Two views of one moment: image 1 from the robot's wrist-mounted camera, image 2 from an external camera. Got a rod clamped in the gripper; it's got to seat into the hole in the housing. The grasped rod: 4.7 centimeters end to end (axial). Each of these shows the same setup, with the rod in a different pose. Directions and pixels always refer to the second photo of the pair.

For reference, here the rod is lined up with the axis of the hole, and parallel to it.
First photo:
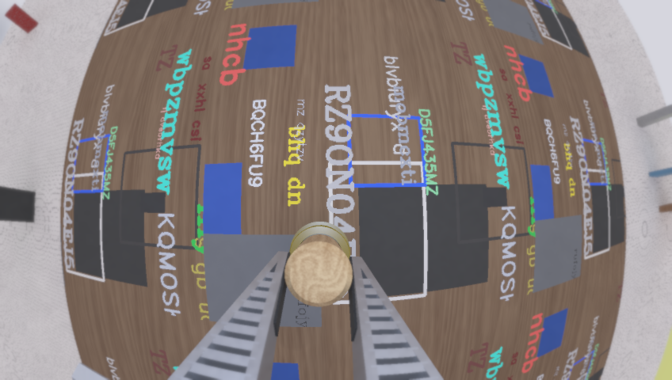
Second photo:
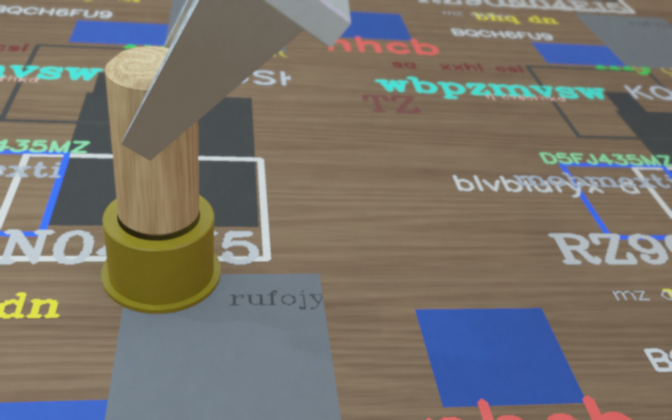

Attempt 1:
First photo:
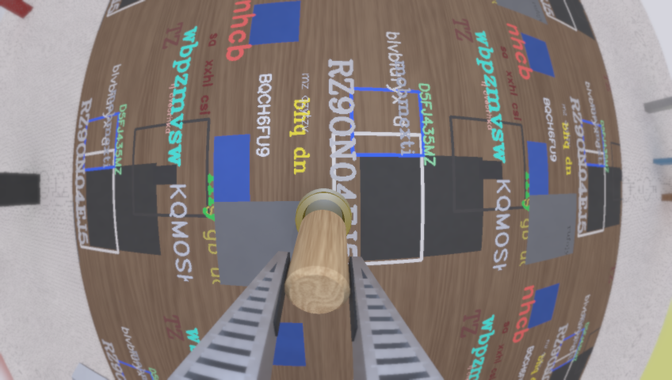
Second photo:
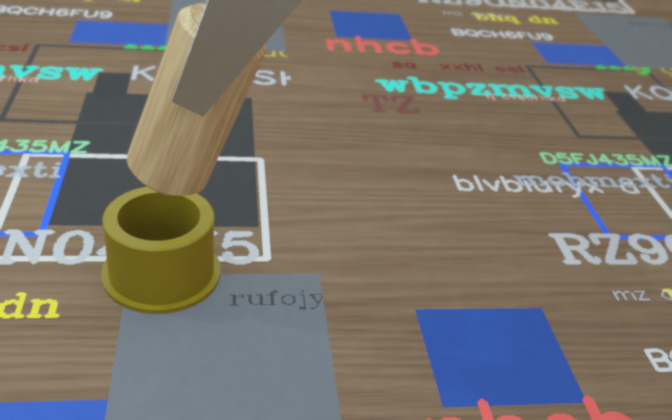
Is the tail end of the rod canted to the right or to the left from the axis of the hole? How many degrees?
right, 19°
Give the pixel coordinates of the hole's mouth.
x=159, y=215
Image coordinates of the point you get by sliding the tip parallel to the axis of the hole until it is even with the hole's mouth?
x=167, y=215
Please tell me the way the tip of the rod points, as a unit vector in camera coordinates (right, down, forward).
[-0.43, 0.73, 0.53]

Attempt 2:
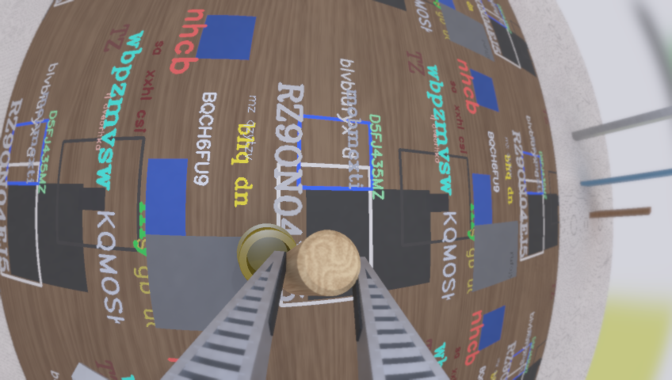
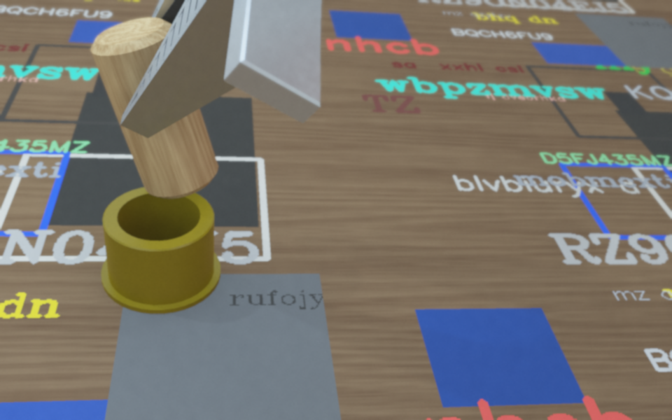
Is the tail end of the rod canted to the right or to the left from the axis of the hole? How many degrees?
left, 16°
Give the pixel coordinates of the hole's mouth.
x=159, y=215
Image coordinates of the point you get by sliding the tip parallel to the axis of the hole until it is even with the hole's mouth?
x=183, y=189
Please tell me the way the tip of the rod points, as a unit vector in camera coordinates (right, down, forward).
[0.19, 0.82, 0.54]

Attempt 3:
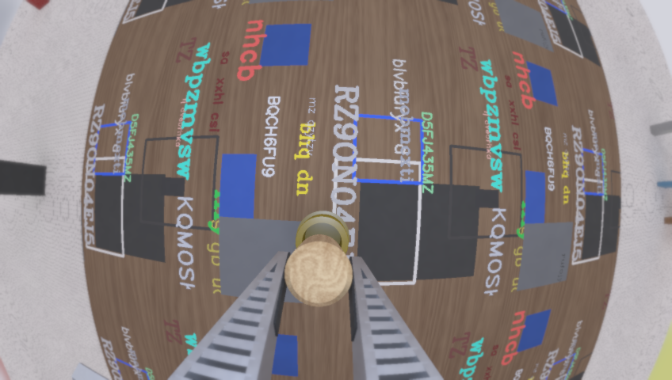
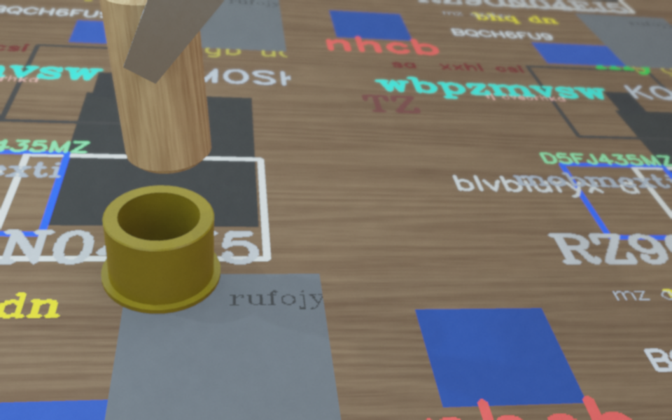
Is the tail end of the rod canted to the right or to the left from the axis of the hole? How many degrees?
left, 5°
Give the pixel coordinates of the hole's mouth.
x=159, y=215
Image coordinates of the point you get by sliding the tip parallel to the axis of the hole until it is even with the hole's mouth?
x=172, y=216
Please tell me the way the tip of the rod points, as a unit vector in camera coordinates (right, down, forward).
[-0.02, 0.82, 0.57]

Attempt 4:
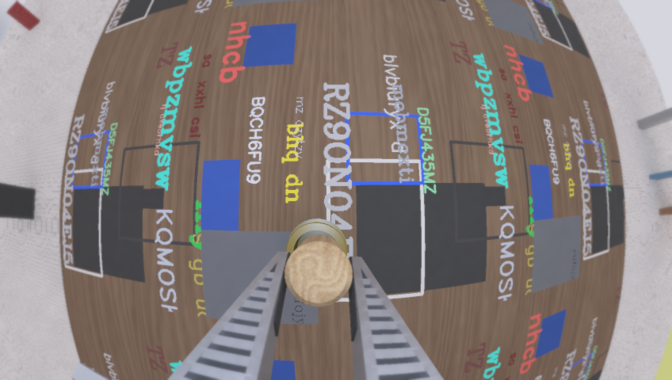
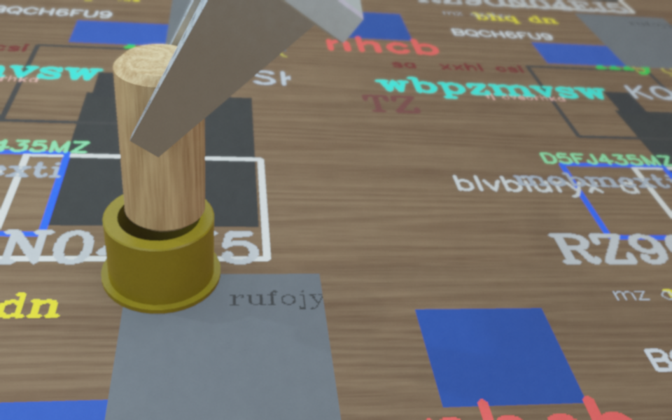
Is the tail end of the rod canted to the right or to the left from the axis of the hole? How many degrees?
0°
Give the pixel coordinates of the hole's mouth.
x=159, y=215
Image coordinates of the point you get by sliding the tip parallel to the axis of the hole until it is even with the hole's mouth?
x=165, y=212
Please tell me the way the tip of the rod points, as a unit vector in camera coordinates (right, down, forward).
[-0.10, 0.81, 0.58]
